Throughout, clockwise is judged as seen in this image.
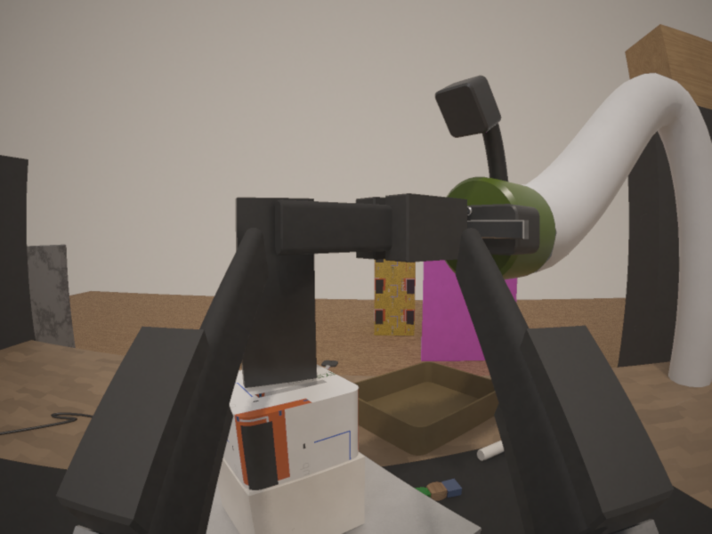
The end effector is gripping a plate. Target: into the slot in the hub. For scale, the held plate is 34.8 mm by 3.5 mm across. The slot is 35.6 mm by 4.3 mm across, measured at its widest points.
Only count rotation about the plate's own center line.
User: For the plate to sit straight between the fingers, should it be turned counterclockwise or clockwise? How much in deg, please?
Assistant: Counterclockwise, 11°
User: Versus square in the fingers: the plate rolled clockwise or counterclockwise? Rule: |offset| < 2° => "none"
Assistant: Clockwise
